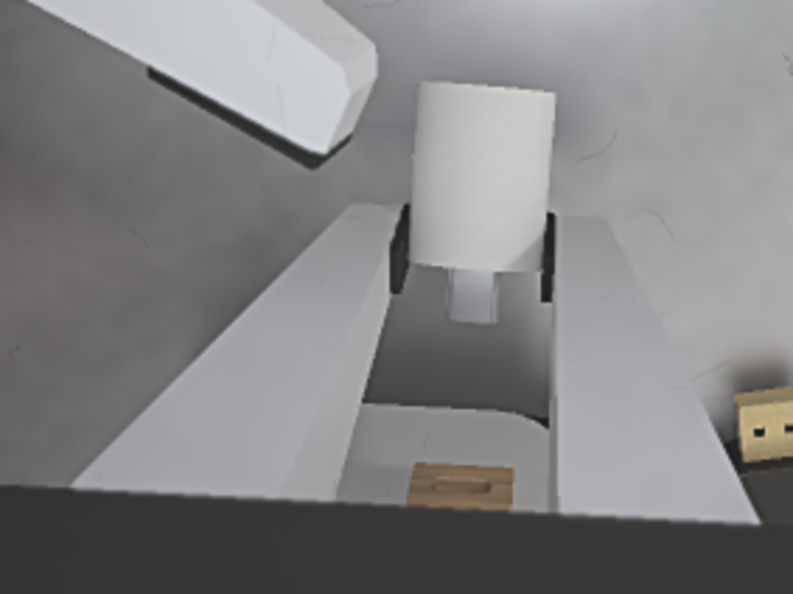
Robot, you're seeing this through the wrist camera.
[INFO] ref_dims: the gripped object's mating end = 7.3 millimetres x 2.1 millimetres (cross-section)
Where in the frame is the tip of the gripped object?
(470, 321)

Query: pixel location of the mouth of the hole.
(461, 485)

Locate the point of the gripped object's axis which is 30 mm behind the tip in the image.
(486, 102)

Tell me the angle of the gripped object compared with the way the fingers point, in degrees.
111°

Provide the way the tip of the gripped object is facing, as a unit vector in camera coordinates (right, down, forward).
[-0.08, 0.99, 0.15]

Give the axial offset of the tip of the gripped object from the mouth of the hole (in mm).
16.3 mm

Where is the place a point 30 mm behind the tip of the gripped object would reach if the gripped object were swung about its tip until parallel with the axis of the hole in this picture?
(476, 111)

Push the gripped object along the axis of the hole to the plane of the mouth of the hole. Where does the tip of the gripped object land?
(468, 417)

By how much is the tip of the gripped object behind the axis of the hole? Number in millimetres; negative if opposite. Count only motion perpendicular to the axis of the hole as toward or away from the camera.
15.2

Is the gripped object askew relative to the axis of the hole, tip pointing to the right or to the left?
left

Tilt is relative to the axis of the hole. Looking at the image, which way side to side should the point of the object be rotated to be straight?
Right

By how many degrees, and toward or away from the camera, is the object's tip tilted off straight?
18 degrees, toward the camera.
